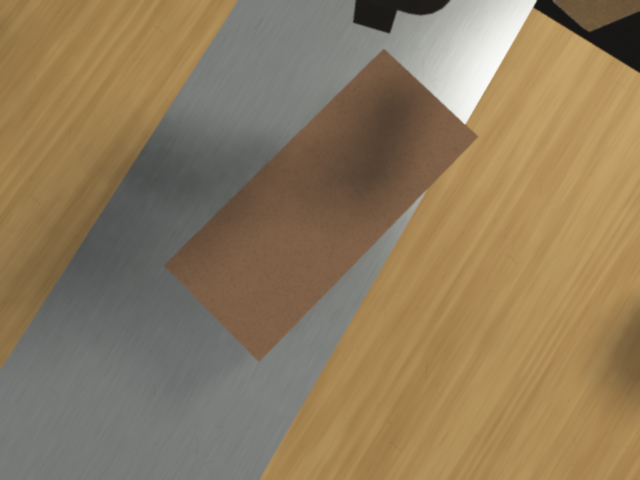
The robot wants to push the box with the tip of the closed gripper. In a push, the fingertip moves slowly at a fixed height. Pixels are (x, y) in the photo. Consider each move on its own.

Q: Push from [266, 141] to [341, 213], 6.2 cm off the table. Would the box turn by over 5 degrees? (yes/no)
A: yes

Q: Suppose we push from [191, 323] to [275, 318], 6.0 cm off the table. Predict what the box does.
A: It slides, and turns counterclockwise by about 15° (seen from above).

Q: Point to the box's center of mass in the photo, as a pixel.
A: [322, 211]

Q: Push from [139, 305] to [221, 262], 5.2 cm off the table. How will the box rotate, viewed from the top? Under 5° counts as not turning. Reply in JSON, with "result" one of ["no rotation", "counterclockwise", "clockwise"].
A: {"result": "no rotation"}

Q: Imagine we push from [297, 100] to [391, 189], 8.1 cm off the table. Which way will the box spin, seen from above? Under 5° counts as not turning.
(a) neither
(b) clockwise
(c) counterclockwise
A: b

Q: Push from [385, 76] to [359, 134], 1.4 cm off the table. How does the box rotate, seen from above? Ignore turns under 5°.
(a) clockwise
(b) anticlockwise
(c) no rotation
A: c
